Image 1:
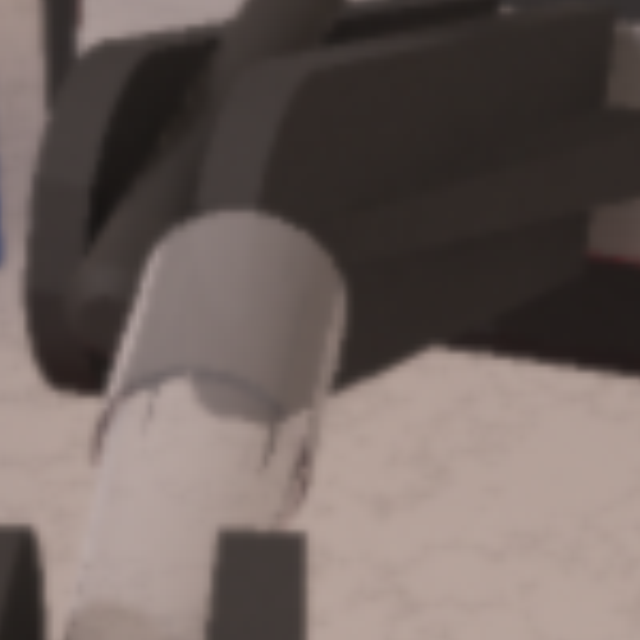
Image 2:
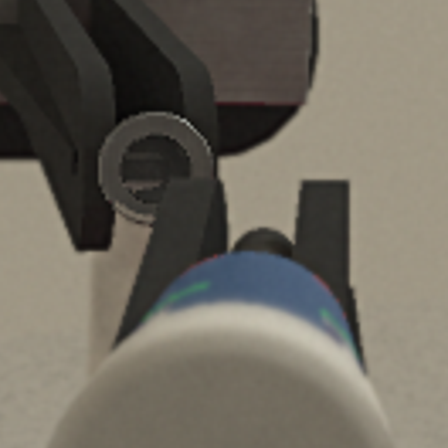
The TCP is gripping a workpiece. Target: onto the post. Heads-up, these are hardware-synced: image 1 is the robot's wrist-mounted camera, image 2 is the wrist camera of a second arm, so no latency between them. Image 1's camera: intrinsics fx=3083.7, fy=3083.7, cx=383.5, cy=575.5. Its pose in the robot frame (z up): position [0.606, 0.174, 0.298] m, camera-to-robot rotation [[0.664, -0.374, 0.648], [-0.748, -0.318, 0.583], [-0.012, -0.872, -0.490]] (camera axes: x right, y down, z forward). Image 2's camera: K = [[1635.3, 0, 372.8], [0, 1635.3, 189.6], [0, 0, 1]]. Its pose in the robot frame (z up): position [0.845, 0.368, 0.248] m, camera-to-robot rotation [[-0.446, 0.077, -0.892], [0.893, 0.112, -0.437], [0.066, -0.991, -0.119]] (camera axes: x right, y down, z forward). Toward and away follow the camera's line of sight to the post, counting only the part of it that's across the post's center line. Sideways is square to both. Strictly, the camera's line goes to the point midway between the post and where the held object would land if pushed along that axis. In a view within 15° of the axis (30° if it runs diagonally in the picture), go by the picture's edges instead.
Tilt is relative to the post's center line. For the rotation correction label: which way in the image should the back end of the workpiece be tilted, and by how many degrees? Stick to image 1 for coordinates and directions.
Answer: Left, 6°
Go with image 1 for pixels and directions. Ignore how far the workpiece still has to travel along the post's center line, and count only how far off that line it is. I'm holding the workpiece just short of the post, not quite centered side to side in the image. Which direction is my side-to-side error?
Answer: Rightward.
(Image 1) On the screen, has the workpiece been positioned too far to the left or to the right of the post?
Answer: It has been positioned too far to the right.
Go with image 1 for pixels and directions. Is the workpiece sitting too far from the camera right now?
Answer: No
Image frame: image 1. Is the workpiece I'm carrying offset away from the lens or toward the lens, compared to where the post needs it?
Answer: It's offset toward the lens.
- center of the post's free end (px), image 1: (109, 323)
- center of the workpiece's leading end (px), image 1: (245, 297)
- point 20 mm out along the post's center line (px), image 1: (2, 508)
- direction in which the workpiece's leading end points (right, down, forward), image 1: [0.10, -0.59, 0.80]
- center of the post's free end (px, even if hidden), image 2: (263, 261)
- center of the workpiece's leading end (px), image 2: (156, 169)
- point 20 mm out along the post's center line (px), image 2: (266, 245)
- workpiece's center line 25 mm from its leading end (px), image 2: (148, 170)
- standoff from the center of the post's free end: 8.7 mm
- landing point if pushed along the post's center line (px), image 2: (148, 171)
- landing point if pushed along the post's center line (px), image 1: (283, 222)
